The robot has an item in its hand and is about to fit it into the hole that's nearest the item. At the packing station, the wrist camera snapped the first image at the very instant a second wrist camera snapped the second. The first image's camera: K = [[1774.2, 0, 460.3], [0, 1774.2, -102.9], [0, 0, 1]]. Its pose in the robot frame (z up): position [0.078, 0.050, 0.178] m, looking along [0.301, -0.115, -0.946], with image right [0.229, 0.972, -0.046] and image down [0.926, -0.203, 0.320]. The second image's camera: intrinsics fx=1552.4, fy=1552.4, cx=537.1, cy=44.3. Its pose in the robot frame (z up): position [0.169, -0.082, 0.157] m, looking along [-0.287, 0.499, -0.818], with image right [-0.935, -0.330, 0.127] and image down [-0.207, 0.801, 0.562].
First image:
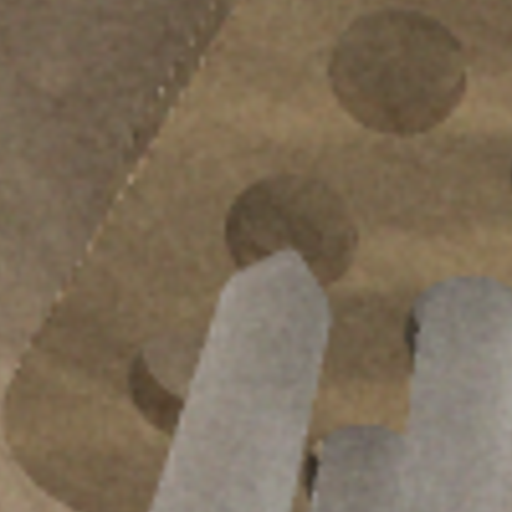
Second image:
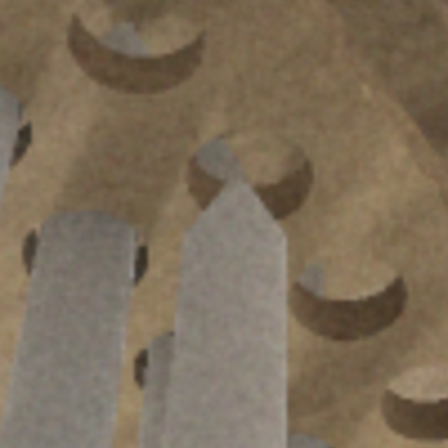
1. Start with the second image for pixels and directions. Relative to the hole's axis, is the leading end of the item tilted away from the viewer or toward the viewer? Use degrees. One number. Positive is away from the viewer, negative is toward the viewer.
0
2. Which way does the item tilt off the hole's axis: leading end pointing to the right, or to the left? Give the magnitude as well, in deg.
0°
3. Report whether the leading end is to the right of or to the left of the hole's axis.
Left
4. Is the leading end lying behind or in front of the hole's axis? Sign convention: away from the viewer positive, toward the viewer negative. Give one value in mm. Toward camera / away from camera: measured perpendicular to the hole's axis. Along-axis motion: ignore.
-1
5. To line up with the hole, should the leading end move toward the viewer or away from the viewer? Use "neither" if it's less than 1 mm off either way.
neither
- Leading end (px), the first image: (288, 260)
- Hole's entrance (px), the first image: (291, 234)
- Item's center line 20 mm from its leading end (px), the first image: (252, 394)
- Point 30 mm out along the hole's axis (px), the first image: (235, 442)
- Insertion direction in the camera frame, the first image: [0.05, -0.32, 0.95]
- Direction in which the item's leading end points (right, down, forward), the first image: [0.05, -0.32, 0.95]
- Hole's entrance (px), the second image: (250, 178)
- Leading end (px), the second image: (237, 189)
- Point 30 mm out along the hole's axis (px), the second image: (240, 417)
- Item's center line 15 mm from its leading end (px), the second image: (232, 301)
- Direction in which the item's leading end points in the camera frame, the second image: [-0.13, -0.56, 0.82]
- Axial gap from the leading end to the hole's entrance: 2 mm
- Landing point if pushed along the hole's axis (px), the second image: (238, 173)
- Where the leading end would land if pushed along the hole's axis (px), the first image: (292, 247)
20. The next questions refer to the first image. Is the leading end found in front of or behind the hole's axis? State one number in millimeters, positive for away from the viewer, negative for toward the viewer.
1
